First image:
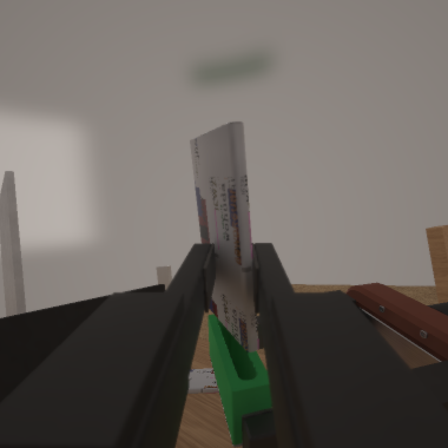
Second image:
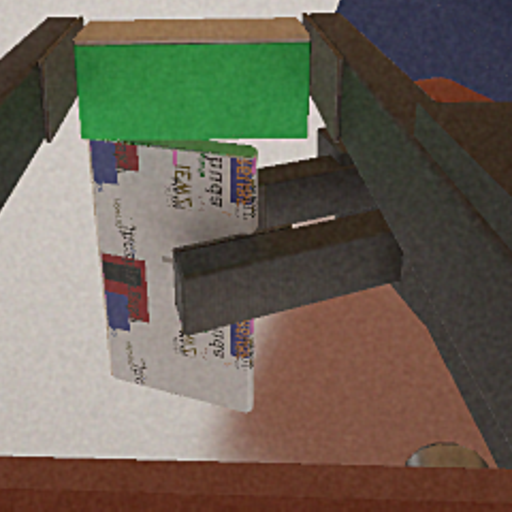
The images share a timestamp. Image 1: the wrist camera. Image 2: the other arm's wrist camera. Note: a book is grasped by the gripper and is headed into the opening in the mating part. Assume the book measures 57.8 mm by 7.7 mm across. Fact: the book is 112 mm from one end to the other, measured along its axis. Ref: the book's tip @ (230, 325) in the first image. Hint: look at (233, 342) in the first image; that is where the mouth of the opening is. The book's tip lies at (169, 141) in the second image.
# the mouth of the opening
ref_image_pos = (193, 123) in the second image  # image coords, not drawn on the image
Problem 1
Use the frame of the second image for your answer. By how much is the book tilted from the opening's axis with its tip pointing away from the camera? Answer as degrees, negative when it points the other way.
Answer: -4.0
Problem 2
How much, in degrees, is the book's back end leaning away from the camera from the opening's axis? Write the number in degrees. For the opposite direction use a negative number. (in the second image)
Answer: 4.0
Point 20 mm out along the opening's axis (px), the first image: (233, 311)
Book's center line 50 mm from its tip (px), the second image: (175, 261)
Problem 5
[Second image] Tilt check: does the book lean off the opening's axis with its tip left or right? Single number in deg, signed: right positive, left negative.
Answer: -0.4
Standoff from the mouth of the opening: 6.6 mm
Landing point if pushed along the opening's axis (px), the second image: (169, 123)
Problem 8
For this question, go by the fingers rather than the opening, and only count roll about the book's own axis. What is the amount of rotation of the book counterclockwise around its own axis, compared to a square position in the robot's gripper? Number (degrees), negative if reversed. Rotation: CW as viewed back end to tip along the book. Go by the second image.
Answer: 28.1
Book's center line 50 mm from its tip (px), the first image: (223, 247)
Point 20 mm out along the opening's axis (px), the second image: (194, 177)
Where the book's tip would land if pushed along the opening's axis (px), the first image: (230, 334)
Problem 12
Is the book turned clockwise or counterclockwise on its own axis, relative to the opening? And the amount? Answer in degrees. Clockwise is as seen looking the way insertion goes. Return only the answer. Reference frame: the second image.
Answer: Counterclockwise, 12.4°
